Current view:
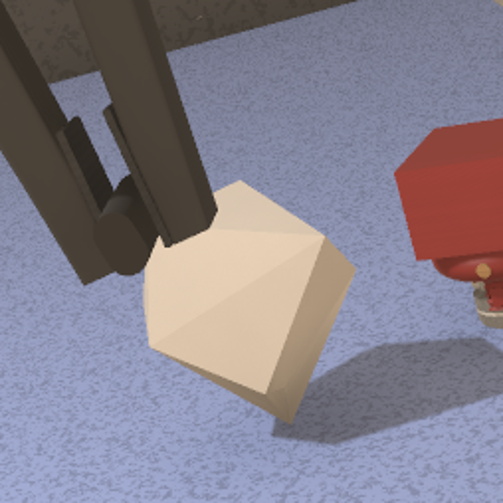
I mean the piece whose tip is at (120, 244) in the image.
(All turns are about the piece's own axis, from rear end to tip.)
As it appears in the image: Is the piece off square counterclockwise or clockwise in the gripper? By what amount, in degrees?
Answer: Counterclockwise, 8°
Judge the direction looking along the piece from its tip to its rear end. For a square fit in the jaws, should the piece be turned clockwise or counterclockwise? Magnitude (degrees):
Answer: Clockwise, 8°
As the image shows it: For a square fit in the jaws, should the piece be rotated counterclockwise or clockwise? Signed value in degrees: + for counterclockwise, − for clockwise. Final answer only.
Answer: -8
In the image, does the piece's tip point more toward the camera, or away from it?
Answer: Toward
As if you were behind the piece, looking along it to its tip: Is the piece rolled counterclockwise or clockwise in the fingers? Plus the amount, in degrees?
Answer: Clockwise, 8°
